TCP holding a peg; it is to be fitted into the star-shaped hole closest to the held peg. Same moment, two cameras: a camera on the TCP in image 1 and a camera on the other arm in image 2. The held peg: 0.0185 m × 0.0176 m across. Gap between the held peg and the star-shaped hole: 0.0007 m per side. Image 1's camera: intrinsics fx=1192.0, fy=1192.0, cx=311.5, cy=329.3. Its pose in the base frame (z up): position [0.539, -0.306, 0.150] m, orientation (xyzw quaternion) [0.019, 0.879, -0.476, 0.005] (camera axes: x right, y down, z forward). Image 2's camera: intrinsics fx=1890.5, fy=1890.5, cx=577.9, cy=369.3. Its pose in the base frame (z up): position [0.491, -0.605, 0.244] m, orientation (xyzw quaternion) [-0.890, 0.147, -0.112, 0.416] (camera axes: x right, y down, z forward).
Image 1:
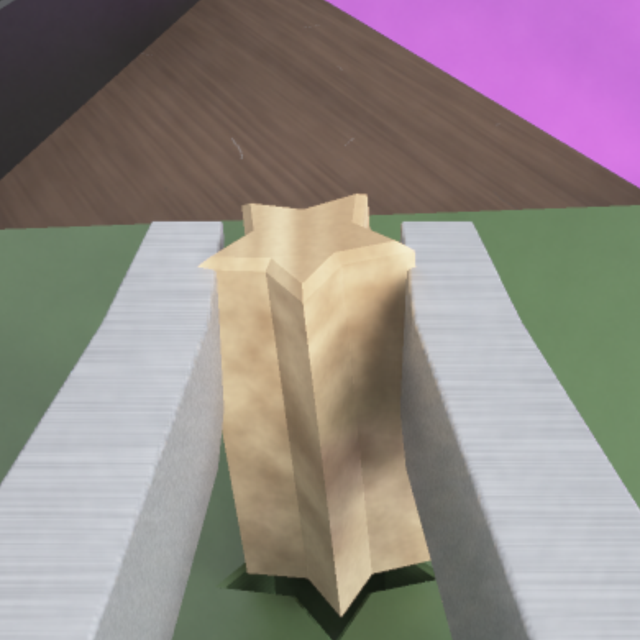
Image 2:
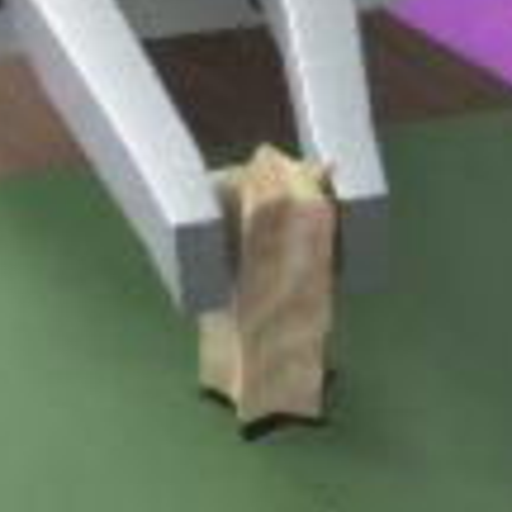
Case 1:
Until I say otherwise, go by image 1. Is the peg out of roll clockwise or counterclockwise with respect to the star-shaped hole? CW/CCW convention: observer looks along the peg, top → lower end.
Clockwise
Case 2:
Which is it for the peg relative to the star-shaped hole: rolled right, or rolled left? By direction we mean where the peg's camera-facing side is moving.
Left
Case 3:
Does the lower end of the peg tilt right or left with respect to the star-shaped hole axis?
Right
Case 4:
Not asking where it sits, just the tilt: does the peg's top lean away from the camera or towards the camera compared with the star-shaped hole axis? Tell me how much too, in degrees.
0.3 degrees towards
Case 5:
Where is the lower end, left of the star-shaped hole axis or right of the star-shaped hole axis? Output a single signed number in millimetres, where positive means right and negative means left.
1.1
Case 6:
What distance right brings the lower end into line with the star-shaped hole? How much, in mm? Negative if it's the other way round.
-1.1
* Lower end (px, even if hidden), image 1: [339, 550]
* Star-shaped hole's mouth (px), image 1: [329, 555]
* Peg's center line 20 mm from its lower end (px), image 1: [321, 393]
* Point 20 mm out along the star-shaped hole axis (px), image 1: [325, 398]
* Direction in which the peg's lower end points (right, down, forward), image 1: [0.10, 0.83, 0.55]
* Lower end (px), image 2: [267, 391]
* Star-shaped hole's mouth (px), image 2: [274, 394]
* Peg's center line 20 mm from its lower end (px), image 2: [273, 279]
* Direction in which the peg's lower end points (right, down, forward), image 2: [-0.14, 0.79, 0.60]
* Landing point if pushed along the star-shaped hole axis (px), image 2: [267, 395]
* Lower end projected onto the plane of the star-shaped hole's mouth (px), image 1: [339, 556]
